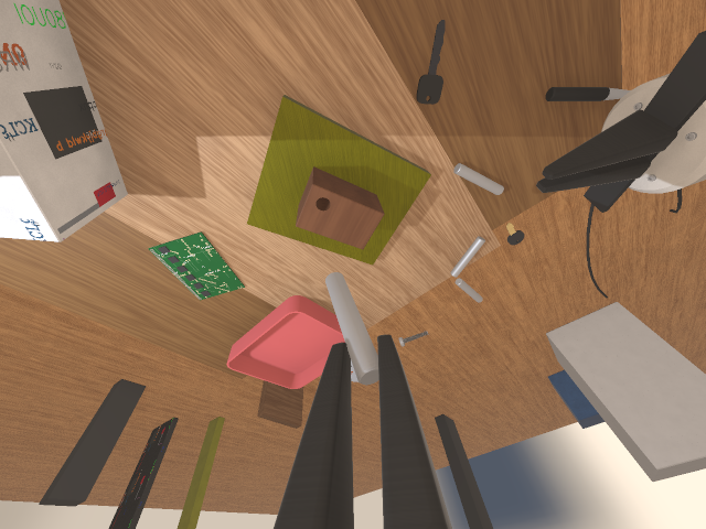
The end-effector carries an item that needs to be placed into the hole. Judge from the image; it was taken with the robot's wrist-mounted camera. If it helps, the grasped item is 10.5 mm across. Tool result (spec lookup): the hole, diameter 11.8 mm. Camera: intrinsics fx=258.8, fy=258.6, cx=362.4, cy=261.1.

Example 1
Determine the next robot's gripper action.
Tilt the item's tail end 10.7° to the left and 3.8° further from the camera, pivoting on its tip. Move the item 5.2 mm to the left and 2.7 mm nearer to the camera. Then push it straight in.
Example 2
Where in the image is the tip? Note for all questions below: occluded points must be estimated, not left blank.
[334, 279]
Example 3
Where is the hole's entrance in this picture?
[323, 204]
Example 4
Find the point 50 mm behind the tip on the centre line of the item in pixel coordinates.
[362, 352]
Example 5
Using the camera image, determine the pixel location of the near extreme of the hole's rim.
[322, 197]
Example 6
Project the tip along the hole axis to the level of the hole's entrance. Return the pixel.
[329, 207]
